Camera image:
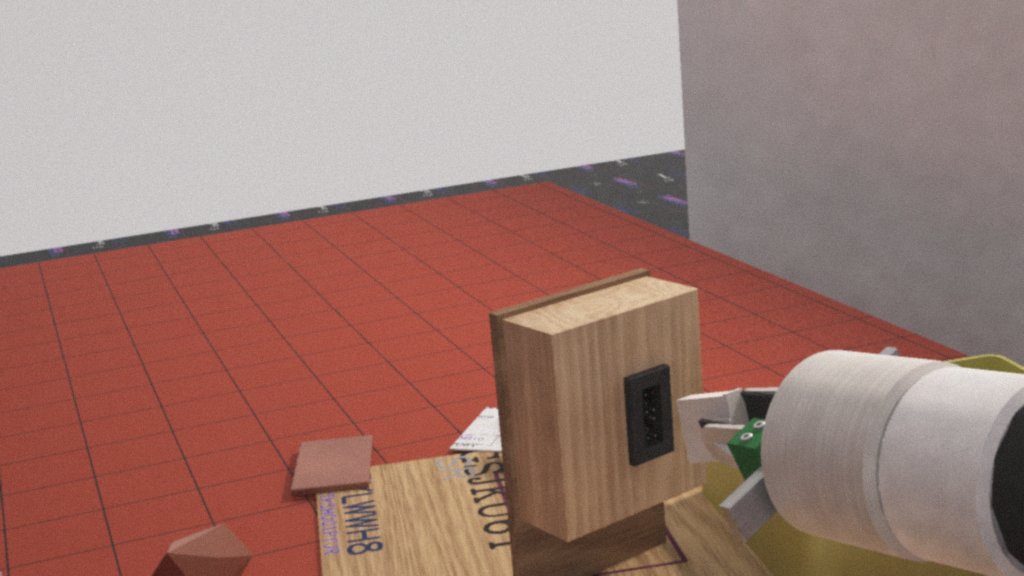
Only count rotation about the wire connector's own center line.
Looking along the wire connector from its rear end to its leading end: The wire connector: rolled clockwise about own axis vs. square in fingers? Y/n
Yes
